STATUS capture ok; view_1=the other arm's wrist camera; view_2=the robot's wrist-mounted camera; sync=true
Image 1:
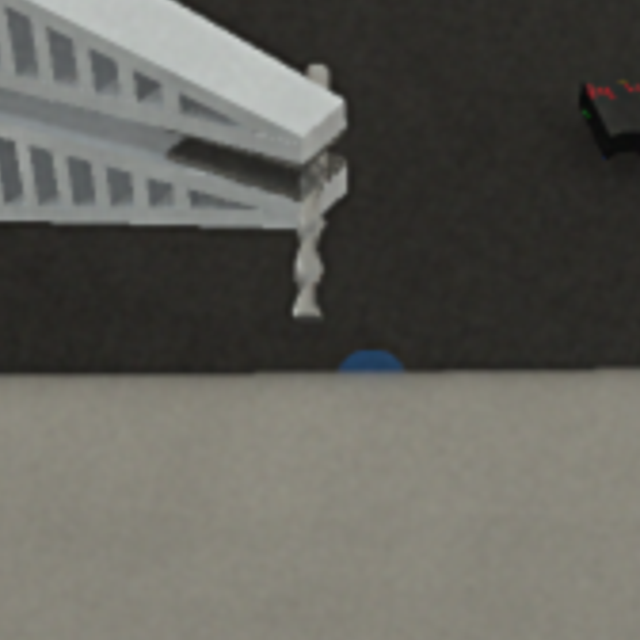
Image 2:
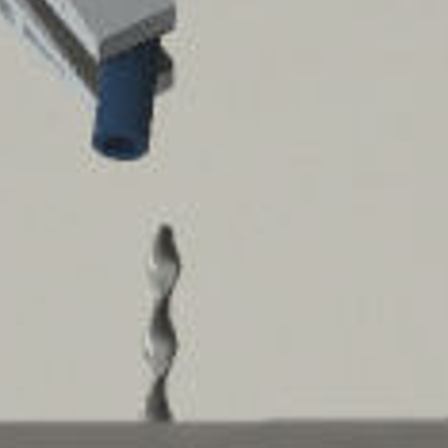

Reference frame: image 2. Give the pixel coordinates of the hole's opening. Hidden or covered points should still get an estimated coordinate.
(120, 146)
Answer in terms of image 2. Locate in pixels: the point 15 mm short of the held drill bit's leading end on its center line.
(159, 354)
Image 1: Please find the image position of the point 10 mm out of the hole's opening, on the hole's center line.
(370, 310)
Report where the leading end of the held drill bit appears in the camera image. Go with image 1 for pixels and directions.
(308, 318)
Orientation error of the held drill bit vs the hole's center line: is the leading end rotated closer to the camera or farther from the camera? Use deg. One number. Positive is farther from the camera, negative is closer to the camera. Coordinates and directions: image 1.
-2
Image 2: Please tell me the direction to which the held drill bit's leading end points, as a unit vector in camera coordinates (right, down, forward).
[0.03, -0.92, 0.39]
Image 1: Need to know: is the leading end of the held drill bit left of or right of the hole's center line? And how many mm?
7.5 mm left
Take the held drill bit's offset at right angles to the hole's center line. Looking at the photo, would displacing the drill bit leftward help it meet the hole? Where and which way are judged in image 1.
No
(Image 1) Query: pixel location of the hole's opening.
(371, 372)
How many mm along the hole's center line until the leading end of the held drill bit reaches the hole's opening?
15.7 mm
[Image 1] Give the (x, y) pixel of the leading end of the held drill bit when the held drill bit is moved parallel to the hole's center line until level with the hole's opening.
(304, 414)
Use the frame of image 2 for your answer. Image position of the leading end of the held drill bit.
(165, 232)
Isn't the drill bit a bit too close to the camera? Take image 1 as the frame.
No
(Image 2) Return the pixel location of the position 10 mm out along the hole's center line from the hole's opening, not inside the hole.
(112, 216)
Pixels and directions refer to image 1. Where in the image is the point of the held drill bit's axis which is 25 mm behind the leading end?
(312, 196)
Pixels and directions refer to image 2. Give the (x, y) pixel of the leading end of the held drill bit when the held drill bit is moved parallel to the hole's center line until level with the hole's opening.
(177, 116)
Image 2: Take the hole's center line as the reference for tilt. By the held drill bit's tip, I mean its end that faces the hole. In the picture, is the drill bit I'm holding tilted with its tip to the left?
Yes
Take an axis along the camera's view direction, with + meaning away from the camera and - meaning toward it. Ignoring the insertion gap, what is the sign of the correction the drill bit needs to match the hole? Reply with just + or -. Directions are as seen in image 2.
+
